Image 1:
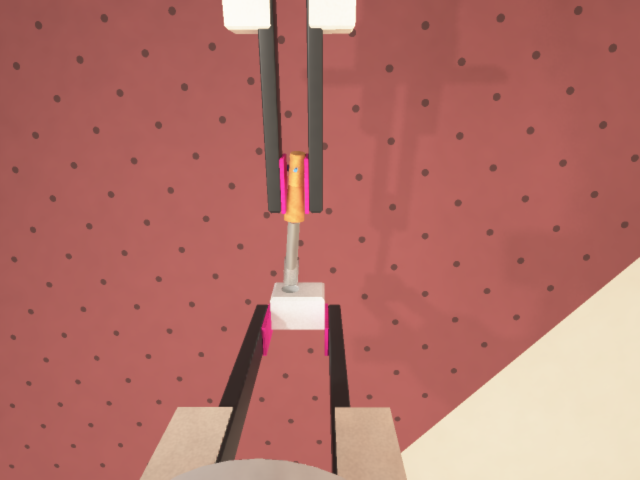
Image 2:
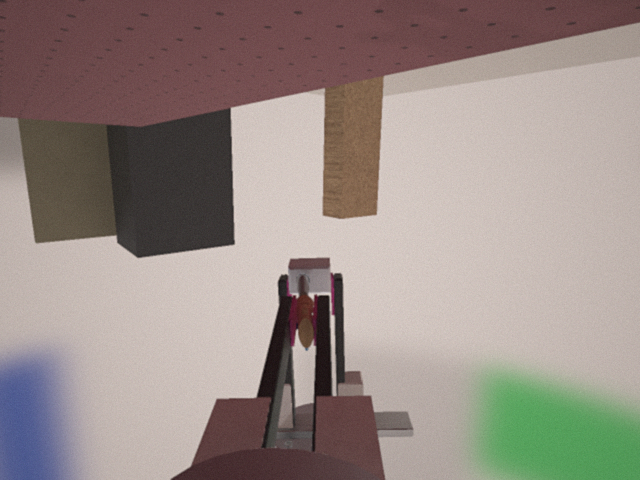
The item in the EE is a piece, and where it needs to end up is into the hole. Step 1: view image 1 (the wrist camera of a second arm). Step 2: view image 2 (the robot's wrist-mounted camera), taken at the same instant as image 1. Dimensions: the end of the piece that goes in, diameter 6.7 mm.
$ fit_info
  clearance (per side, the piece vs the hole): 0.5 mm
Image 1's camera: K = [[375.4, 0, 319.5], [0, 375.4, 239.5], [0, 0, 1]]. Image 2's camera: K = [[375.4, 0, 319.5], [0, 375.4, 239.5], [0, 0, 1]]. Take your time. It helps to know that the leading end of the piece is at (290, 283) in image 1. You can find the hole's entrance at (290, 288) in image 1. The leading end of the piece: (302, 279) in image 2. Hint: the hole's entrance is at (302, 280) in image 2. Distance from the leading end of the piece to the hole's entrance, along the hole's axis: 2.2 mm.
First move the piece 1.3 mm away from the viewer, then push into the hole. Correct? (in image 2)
No. Tilt the piece's tail end 5° to the left, pivoting on its tip. Then make that move, and push it straight in.

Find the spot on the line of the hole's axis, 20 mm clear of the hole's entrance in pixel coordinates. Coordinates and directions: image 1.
(288, 248)

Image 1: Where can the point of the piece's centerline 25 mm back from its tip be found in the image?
(293, 231)

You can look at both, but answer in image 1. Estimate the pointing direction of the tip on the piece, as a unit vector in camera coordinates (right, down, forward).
[-0.08, 0.93, 0.35]

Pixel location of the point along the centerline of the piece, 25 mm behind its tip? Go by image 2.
(303, 298)

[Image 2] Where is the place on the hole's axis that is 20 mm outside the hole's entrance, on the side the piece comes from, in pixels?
(300, 295)

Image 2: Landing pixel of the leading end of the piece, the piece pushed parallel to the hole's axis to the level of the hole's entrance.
(302, 278)

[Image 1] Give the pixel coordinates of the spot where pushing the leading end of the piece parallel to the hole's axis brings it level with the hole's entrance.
(290, 287)
